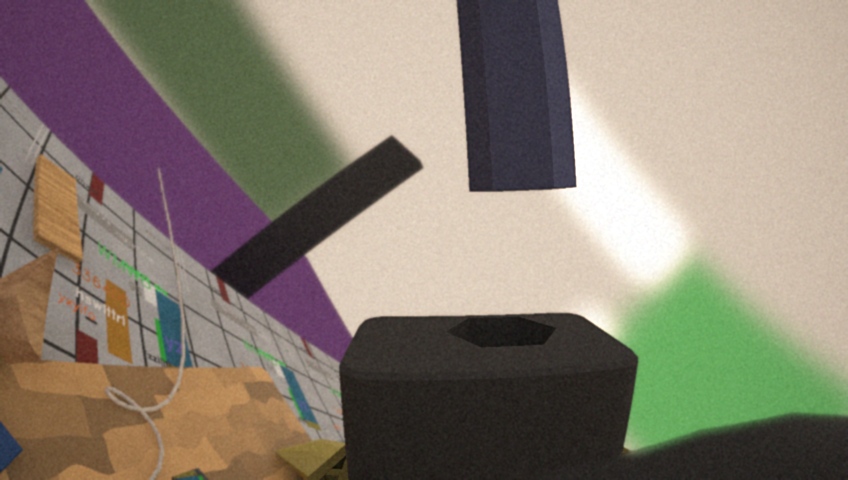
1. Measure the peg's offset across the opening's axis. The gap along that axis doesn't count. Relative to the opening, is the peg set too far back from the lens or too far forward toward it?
Too far back from the lens, 2.7 mm.
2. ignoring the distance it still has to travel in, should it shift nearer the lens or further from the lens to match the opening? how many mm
nearer the lens, 2.7 mm
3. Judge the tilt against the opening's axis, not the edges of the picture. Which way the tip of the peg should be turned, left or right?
It should be turned to the left.
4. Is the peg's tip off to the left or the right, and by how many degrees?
The right, 2°
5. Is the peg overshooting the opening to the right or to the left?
right
